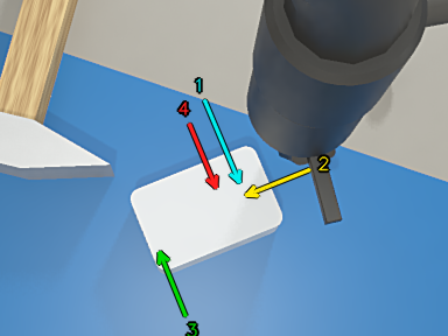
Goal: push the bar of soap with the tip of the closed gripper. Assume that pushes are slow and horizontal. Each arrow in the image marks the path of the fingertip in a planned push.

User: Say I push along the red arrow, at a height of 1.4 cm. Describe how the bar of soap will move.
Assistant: It slides, and turns clockwise by about 15° (seen from above).
